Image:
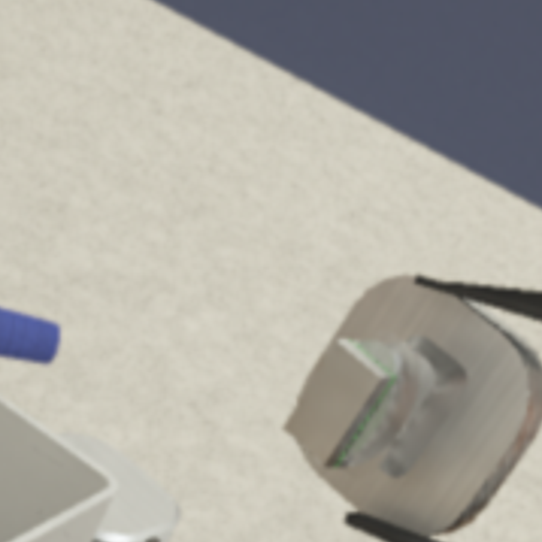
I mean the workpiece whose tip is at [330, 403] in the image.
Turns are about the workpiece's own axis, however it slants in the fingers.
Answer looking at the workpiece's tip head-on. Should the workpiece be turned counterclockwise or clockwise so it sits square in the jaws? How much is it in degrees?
counterclockwise, 20°

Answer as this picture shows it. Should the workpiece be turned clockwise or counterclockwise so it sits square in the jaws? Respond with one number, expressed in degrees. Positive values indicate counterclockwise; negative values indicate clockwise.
20

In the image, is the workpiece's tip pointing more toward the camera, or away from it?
toward
